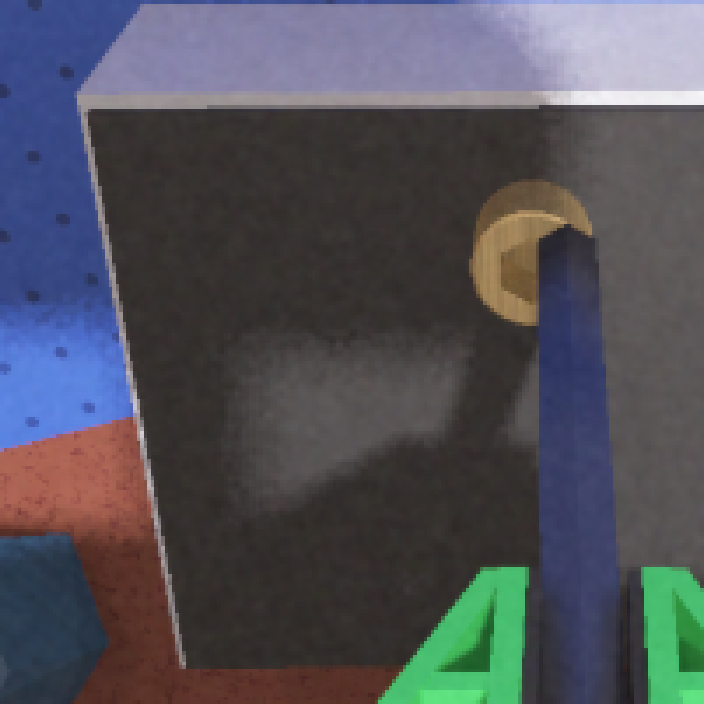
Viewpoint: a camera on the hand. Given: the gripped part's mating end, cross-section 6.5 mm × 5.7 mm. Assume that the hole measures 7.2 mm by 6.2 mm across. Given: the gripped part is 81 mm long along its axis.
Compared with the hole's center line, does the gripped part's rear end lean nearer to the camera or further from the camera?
further
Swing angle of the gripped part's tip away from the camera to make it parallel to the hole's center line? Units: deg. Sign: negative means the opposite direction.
+4
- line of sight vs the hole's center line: 23°
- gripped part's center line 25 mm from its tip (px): x=572, y=386
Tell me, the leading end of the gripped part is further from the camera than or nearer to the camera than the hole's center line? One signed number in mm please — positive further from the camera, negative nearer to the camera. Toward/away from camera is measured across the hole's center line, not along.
-3.5
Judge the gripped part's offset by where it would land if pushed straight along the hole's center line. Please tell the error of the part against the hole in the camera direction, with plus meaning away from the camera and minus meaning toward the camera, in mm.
-3.5 mm
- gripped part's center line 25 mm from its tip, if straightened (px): x=566, y=369
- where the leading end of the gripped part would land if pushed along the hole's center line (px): x=567, y=238
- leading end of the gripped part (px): x=567, y=253
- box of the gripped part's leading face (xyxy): [537, 223, 596, 281]
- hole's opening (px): x=531, y=271
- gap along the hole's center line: 3.5 mm
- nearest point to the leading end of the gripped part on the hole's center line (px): x=531, y=285
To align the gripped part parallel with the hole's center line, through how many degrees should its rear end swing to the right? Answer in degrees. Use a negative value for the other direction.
-1
